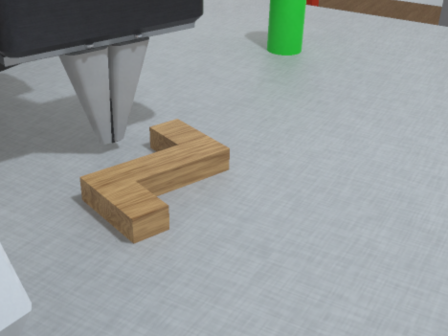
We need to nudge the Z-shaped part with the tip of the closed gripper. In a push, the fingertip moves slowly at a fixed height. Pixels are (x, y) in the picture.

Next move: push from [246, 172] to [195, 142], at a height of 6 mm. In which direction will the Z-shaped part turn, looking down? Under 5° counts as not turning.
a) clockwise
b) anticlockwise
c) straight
b
